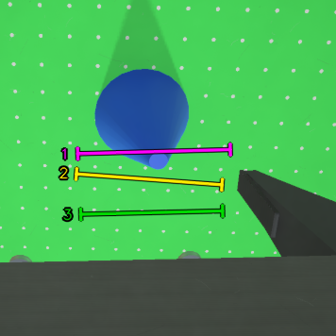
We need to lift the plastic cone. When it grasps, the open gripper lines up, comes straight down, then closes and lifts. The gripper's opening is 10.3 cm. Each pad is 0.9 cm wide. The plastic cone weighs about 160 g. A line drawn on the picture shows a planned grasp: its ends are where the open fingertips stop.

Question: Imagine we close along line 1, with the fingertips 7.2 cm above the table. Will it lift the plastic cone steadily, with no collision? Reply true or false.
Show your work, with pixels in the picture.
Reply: Open fingertips: [77, 153] and [230, 149]
Way in: clear.
The fingers overlap it by 1.9 cm from their tips.
Width at the pads: 2.5 cm
Once gripped, the pads press on it about 20° from head-on.
Weight: about 160 g
Center of mass: [145, 126], 0.2 cm horizontally from the middle of where it's gripped
The pads can hold that.
Answer: true
